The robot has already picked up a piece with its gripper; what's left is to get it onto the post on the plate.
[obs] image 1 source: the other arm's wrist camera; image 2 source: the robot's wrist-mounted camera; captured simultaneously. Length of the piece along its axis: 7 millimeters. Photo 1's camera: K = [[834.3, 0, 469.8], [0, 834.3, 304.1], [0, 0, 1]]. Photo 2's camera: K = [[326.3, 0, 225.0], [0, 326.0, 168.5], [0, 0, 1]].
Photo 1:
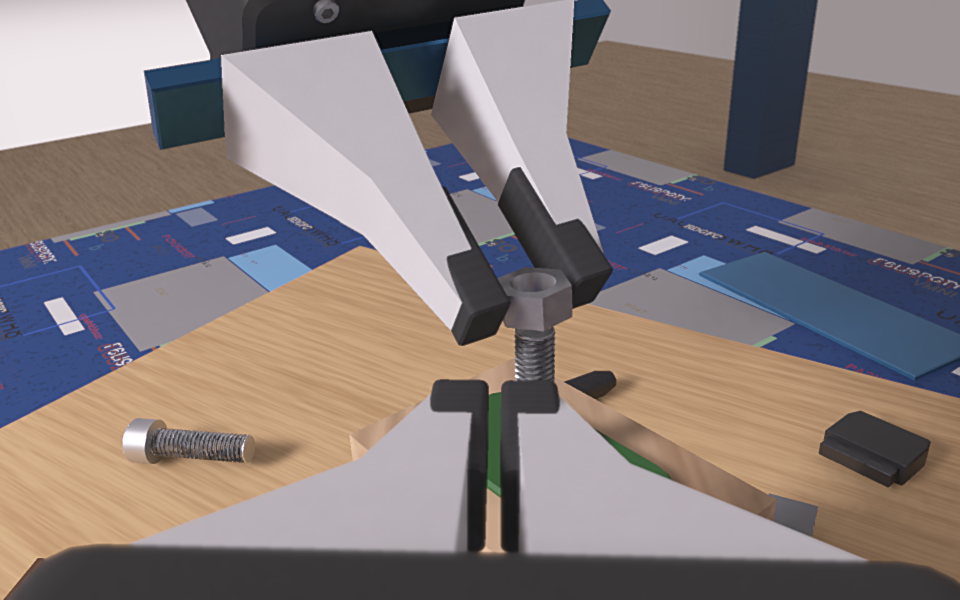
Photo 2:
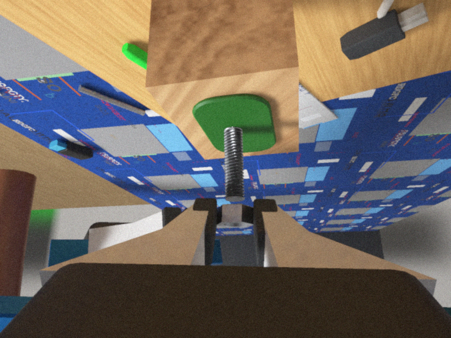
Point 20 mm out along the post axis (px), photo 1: (534, 231)
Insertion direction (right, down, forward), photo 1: [0.04, 0.89, 0.45]

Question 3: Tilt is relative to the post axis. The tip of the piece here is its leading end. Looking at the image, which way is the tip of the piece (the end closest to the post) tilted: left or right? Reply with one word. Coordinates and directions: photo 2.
right

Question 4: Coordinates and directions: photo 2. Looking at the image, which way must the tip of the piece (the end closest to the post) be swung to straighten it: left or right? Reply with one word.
left
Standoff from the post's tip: 3 mm
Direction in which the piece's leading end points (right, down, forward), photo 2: [0.02, -0.94, 0.33]
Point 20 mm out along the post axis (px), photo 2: (236, 251)
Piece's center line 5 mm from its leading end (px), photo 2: (234, 220)

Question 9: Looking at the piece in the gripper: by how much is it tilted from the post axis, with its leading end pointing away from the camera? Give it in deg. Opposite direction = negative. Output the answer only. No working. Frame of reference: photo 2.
2

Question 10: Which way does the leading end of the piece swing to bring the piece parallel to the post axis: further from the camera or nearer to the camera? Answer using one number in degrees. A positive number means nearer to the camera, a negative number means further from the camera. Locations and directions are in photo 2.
2
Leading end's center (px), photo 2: (235, 207)
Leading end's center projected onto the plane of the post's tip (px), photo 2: (234, 199)
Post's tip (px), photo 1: (534, 329)
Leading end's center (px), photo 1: (534, 314)
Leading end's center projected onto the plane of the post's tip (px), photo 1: (534, 328)
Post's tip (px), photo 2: (234, 199)
